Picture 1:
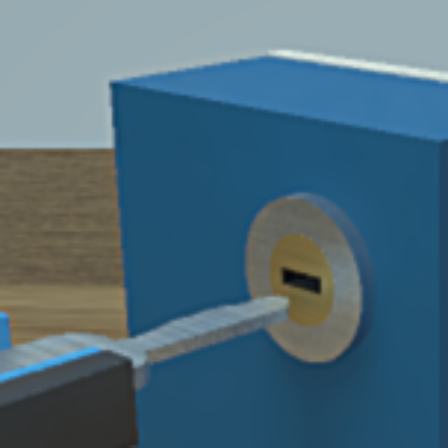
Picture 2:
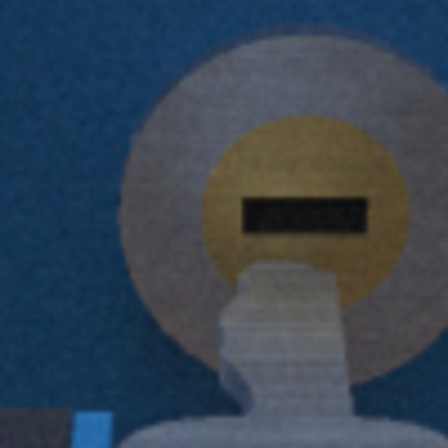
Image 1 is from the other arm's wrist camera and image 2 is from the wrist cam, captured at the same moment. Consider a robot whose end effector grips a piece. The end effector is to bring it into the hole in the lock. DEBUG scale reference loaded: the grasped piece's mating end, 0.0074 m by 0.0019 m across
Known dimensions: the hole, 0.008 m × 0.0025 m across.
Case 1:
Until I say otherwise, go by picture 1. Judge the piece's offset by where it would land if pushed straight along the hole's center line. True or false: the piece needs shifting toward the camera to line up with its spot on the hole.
True
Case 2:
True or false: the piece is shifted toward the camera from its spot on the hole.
False
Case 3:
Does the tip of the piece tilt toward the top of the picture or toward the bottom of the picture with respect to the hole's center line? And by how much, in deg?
0°
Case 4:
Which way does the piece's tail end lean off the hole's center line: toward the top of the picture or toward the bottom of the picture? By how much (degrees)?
0°
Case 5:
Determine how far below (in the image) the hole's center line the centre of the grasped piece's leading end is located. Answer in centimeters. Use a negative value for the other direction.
0.2
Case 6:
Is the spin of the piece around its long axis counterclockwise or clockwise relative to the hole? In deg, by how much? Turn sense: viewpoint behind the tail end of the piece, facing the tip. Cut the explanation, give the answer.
0°
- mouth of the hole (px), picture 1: (301, 280)
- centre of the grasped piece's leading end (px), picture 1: (284, 303)
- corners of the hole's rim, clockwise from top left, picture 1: (281, 266), (320, 277), (321, 294), (282, 283)
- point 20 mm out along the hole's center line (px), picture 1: (192, 313)
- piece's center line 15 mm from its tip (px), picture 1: (203, 328)
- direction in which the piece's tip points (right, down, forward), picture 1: [0.70, -0.26, 0.67]
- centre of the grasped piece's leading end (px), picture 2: (274, 274)
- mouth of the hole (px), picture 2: (305, 215)
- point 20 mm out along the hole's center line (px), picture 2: (318, 320)
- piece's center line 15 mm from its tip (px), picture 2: (280, 355)
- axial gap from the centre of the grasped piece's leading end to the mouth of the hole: 0.2 cm
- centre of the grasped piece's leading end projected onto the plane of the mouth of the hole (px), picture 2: (274, 266)
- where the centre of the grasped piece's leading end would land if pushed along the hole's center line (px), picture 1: (292, 301)
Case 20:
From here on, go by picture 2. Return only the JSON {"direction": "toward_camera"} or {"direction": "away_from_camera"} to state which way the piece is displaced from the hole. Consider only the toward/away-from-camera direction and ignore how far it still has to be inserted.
{"direction": "away_from_camera"}
